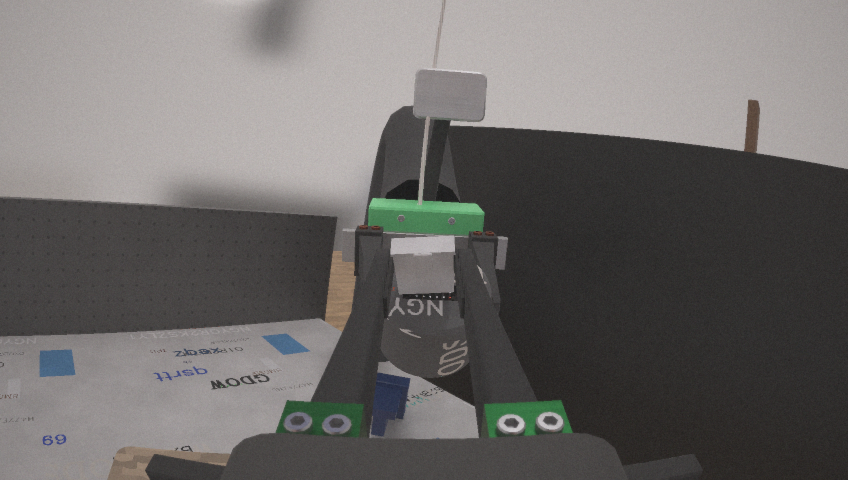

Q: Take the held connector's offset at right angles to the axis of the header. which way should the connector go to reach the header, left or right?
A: right

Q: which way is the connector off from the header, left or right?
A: left

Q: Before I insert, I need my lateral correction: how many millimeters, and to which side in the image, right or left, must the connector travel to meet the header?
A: 2 mm, right

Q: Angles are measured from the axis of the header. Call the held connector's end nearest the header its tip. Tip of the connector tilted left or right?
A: Right

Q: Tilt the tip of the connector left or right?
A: Left
